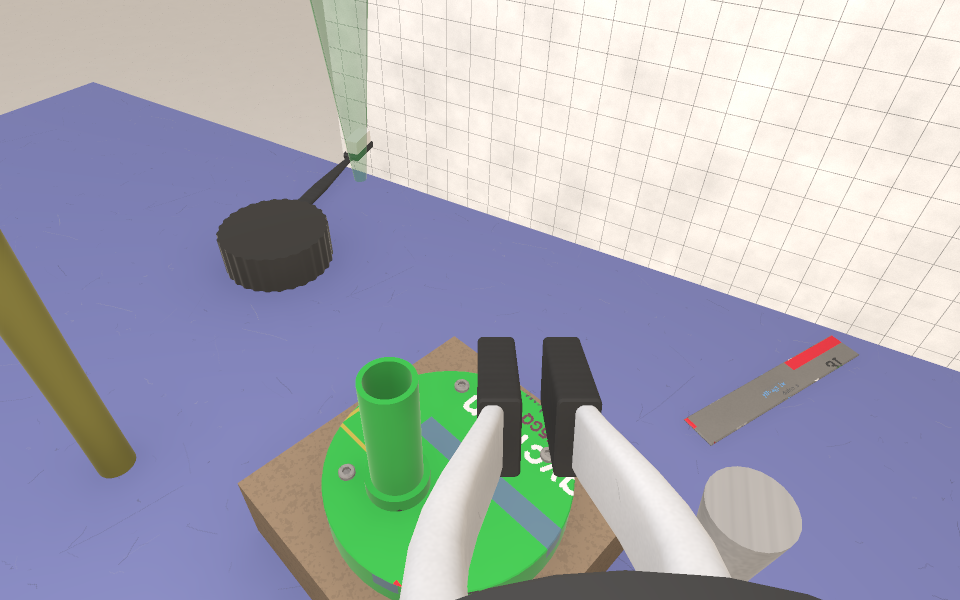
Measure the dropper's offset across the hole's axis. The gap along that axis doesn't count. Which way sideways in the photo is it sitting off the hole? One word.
left
